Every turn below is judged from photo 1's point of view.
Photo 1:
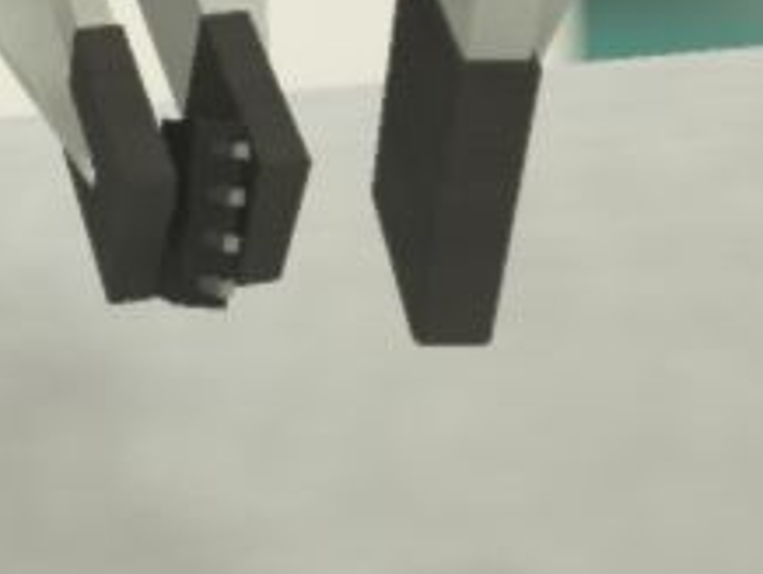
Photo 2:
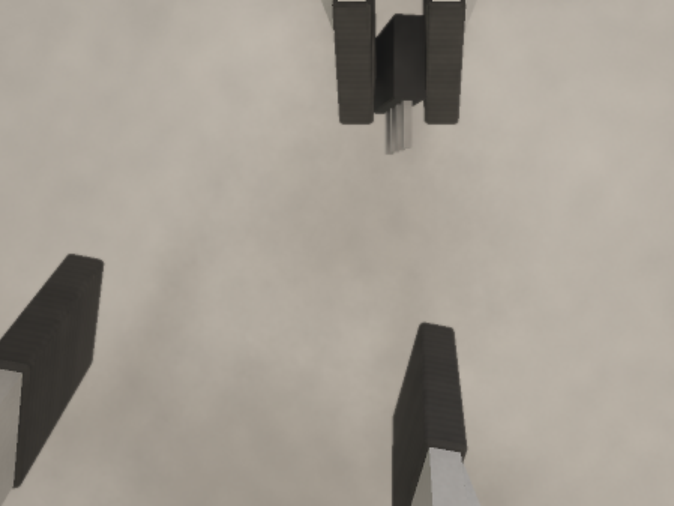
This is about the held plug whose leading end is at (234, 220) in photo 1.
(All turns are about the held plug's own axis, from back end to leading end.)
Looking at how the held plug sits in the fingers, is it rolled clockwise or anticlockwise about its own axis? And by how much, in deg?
13 degrees clockwise
